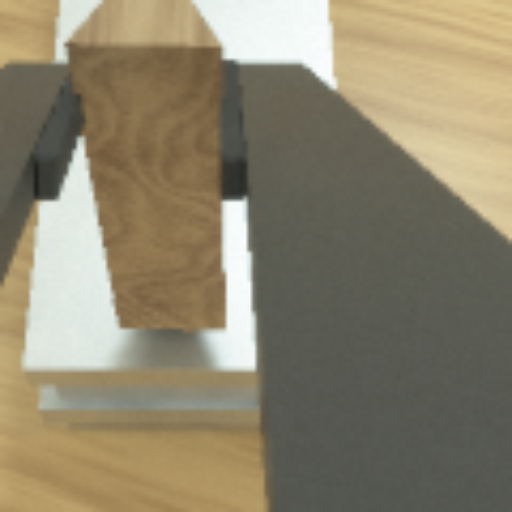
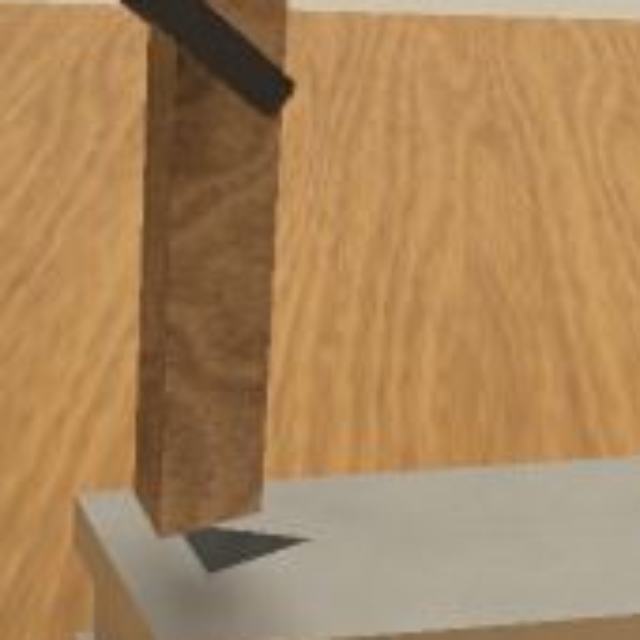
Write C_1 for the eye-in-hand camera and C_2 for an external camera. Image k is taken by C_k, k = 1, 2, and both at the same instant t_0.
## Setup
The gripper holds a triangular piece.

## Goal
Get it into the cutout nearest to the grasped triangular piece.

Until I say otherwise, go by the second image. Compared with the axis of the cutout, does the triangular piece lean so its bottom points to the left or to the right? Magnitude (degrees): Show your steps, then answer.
Bottom at (185, 514)
50 mm back along its center line: (200, 118)
If it were straight, that would be at (192, 119)
The difference has a component of 8.2 px to the right
At about 8.43 px/mm, that's 8.2 / 8.43 = 1.0 mm
Its top leans asin(1.0 / 50) = 1° that way, so its bottom points to the left
Answer: left, 1 degree

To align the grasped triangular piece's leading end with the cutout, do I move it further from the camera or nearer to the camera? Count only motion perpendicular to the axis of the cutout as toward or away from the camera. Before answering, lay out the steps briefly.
The second image: bottom at (185, 514), cutout at (231, 544)
The first image: bottom at (173, 300), cutout at (165, 276)
Let g be the gap along the axis, d the offset away from the second image's camera, and s the offset to the right in the second image
s ≈ -6.1 mm
In the second image it looks 3.7 mm out along the axis: 0.93 g + 0.36 d = 3.7
In the first image it looks 1.1 mm across the axis (right is positive): -0.94 d + 0.35 s = 1.1
Solving: g = 5.3 mm, d = -3.4 mm
Answer: further

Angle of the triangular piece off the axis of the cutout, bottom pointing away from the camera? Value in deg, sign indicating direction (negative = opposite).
-1

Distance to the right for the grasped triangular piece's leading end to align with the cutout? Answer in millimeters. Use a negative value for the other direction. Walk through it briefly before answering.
Bottom at (185, 514), cutout at (231, 544)
Gap along the axis ≈ 5.3 mm
Pushed straight in, it lands at (184, 553)
Its miss has a component of 47.2 px to the left
Scale that way ≈ 7.81 px/mm
Offset = 47.2 / 7.81 = 6.0 mm
Answer: 6.0
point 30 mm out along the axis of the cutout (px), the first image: (158, 191)
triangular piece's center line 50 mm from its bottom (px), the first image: (158, 134)
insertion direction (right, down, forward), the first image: [0.00, 0.59, 0.81]
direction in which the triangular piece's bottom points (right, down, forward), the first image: [0.01, 0.61, 0.79]
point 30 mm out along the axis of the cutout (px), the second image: (237, 319)
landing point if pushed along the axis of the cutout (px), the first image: (174, 313)
